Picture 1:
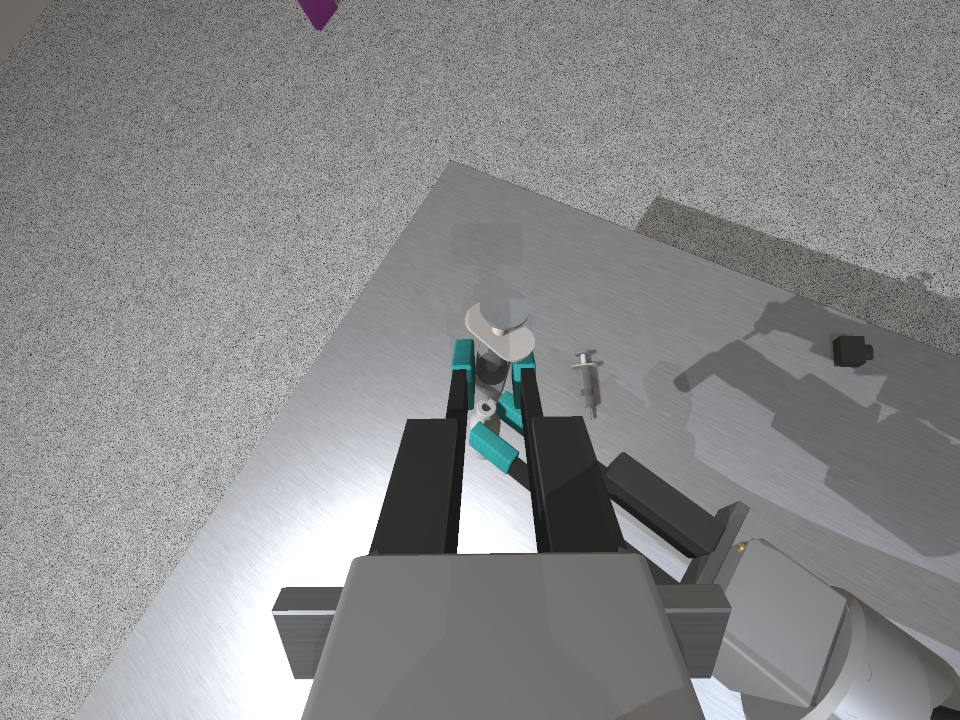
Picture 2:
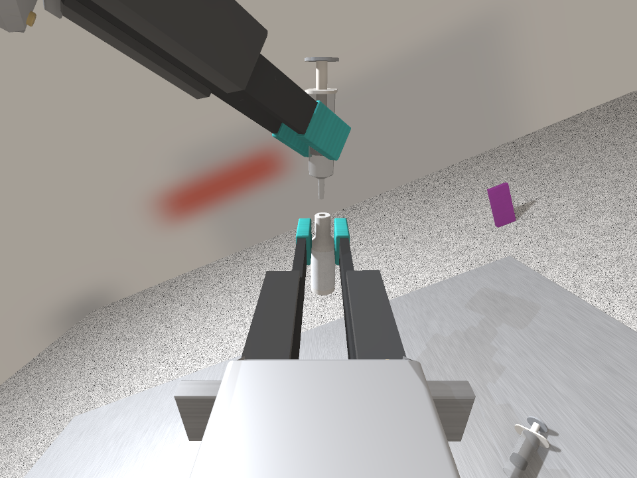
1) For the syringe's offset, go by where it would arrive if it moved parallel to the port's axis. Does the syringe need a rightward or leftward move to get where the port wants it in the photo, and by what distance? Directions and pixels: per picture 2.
Rightward, 1.1 mm
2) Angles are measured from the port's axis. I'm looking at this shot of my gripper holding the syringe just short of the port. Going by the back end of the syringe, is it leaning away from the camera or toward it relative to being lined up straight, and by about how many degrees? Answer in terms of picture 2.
Toward the camera, 4°
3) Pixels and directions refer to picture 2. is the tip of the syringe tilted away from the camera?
yes
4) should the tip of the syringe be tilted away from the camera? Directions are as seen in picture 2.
no
